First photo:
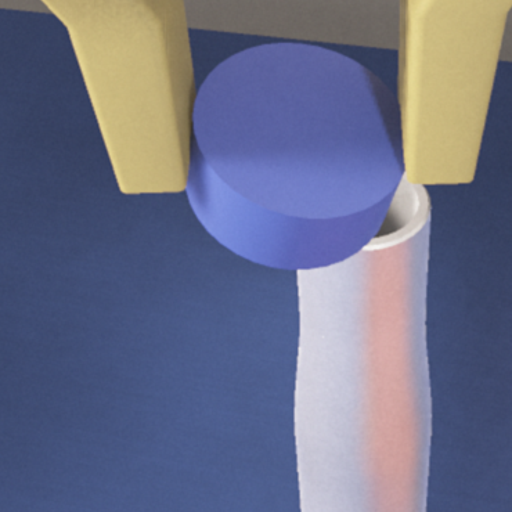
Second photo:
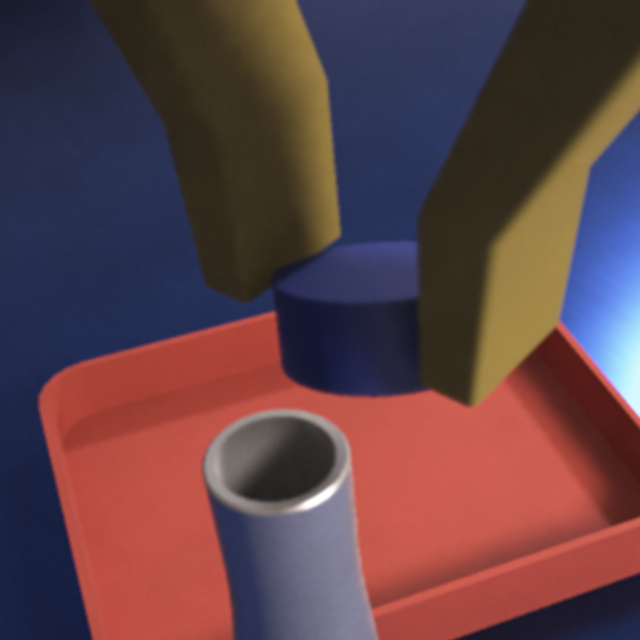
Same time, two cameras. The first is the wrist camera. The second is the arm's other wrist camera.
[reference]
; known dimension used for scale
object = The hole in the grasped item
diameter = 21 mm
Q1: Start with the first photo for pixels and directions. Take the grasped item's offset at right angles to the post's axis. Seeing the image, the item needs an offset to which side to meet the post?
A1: The right

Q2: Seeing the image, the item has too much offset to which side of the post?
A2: The left

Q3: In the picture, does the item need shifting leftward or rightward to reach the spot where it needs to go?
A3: It needs shifting rightward.

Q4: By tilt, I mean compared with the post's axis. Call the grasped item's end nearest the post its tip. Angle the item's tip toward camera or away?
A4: toward

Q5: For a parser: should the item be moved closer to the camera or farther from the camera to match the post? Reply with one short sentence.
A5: It should be moved farther from the camera.

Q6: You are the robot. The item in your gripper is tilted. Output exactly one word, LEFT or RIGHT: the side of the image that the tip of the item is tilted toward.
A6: LEFT
